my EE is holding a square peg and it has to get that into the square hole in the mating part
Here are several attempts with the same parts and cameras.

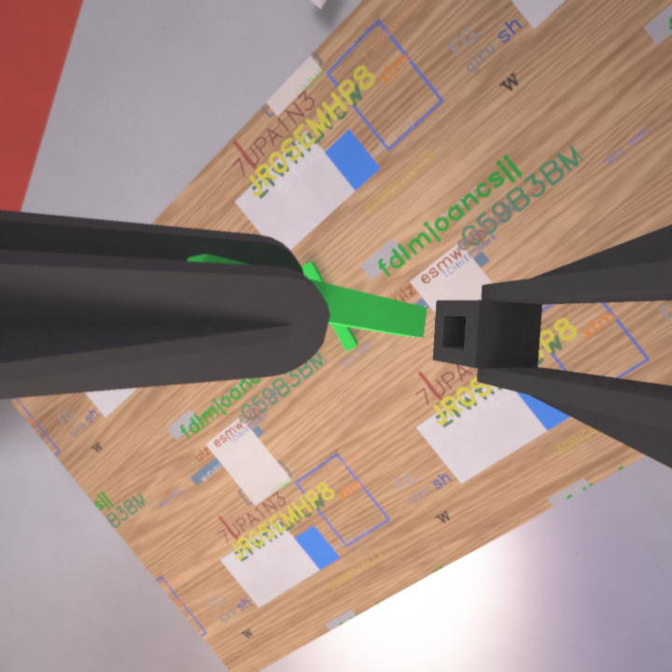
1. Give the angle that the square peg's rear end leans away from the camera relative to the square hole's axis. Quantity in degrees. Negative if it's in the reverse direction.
-15
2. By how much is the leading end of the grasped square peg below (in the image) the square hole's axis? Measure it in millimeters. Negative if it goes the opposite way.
-2.4
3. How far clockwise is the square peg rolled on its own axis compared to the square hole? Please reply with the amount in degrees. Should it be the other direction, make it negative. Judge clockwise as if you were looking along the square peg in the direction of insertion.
-1
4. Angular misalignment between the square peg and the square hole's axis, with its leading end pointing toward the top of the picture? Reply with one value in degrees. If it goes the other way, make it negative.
-6
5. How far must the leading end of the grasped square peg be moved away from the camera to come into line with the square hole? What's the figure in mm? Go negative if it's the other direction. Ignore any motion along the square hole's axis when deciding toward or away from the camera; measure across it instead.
-2.3

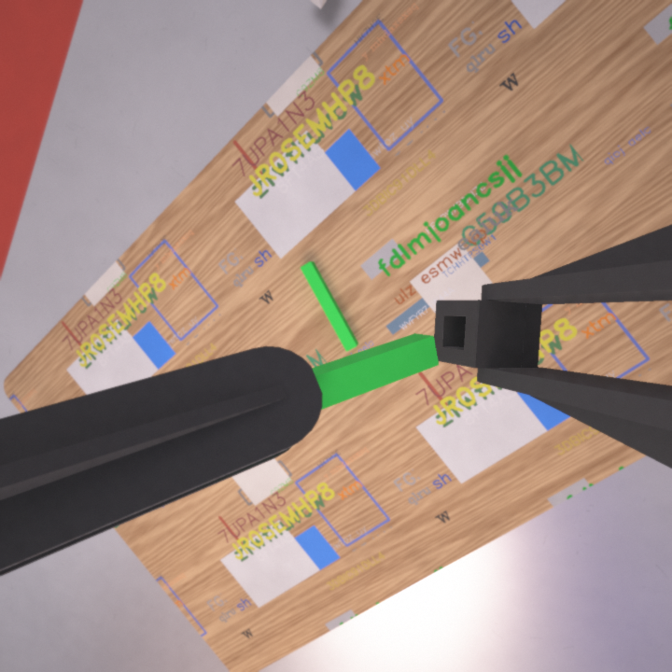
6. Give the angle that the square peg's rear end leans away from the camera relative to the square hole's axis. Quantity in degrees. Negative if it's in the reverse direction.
1
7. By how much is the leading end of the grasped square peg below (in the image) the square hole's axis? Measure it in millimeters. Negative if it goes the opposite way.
4.7
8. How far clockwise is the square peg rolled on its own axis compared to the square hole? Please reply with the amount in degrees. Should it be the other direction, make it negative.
1
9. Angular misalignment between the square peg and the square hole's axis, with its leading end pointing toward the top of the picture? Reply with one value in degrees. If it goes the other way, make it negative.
17
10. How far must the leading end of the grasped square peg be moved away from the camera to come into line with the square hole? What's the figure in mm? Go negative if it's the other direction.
-0.2

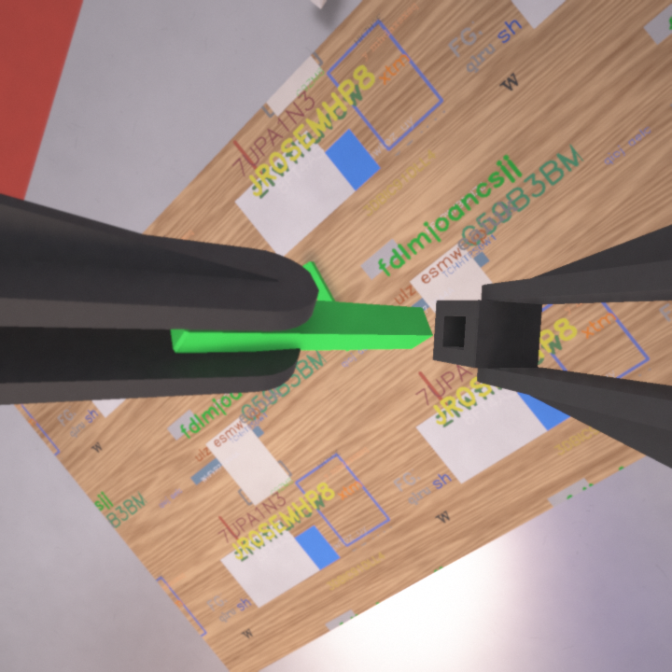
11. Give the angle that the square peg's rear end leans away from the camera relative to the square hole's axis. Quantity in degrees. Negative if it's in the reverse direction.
-12
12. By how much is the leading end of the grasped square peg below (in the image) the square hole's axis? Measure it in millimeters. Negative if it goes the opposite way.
-0.6
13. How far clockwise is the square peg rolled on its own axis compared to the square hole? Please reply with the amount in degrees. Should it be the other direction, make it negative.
-30
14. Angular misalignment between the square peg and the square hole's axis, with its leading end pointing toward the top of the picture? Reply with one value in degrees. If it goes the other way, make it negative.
0
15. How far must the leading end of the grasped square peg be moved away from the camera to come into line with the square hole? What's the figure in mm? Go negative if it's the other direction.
1.6

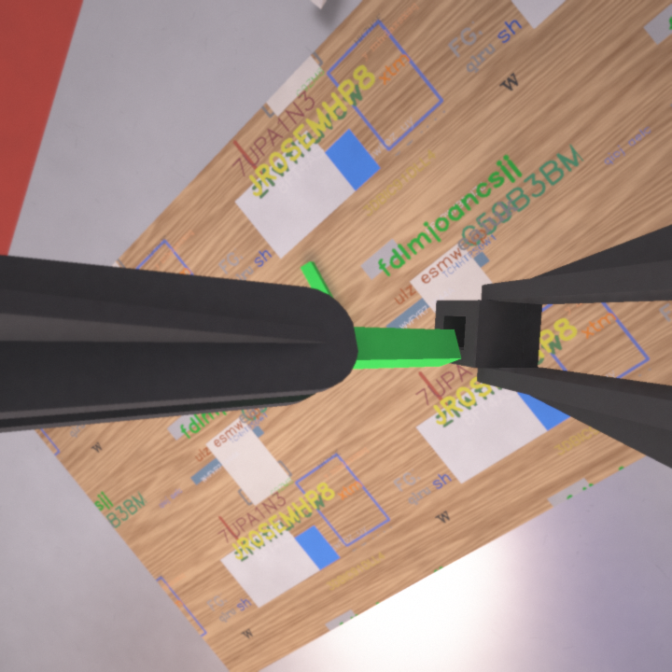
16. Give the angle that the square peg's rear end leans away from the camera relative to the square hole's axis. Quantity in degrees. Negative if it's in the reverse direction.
-7
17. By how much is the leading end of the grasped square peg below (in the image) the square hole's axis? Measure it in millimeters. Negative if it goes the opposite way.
4.6
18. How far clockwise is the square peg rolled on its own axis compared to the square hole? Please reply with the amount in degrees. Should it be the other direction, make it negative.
-23
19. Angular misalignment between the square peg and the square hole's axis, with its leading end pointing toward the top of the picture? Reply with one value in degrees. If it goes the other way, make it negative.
0
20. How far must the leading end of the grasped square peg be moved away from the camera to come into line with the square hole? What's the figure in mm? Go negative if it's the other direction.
0.3

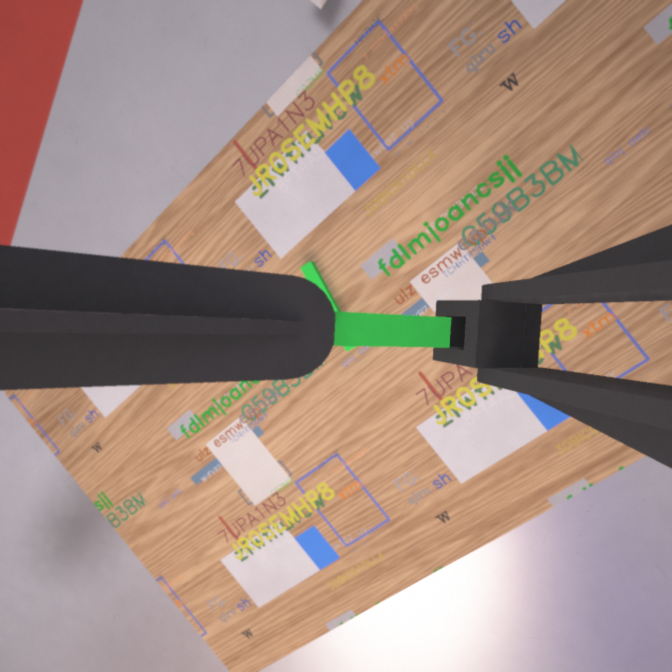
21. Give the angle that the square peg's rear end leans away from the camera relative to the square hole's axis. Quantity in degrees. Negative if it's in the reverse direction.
0
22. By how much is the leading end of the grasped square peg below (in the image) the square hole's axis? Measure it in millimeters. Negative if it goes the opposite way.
0.0
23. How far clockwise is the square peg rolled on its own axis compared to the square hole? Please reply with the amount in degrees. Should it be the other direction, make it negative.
0
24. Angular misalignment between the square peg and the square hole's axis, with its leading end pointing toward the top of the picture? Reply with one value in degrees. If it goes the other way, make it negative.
0
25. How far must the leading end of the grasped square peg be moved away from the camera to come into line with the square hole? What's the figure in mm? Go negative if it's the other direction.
0.0
